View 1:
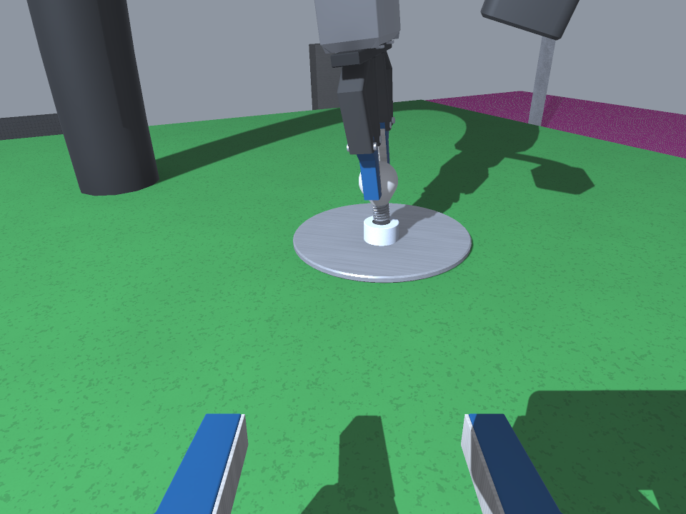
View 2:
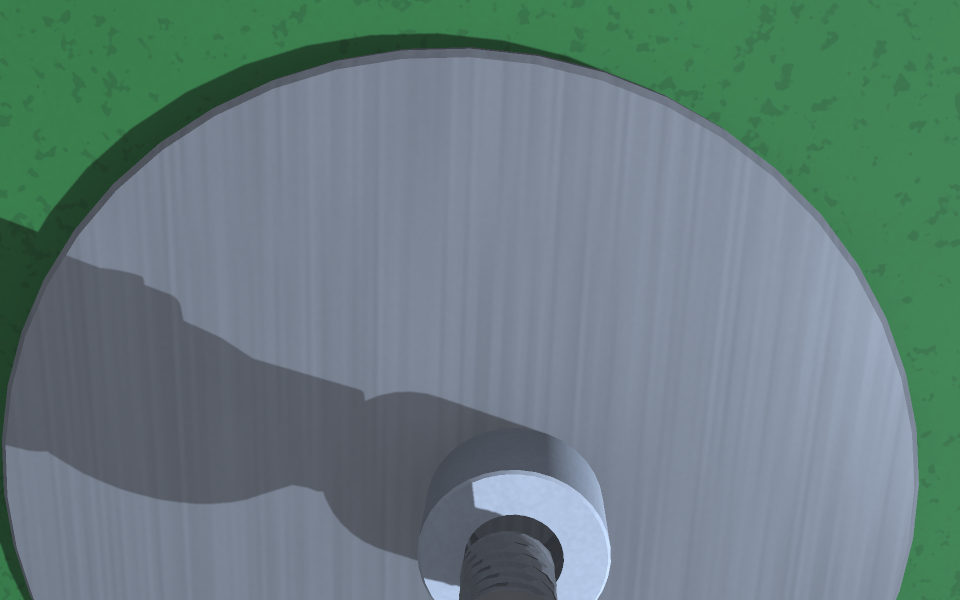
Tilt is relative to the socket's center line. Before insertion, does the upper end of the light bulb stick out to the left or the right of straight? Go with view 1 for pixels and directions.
left
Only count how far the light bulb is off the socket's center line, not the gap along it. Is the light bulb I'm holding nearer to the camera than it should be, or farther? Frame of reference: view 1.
It's farther than it should be.
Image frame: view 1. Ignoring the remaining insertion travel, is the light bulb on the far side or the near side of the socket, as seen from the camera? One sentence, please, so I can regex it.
It is on the far side.
